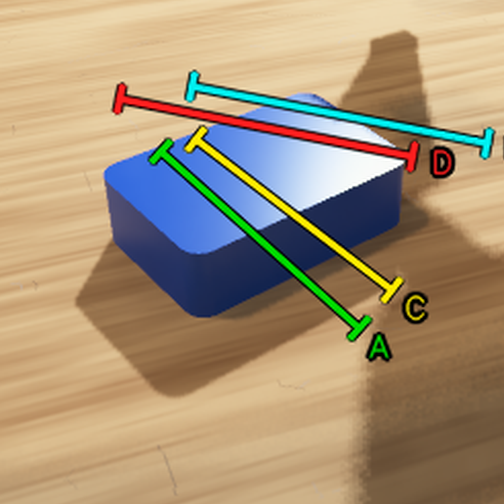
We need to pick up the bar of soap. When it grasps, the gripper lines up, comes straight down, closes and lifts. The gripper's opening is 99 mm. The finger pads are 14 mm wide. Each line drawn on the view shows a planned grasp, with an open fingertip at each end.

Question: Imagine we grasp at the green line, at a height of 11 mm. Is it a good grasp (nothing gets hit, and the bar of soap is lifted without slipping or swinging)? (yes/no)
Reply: yes
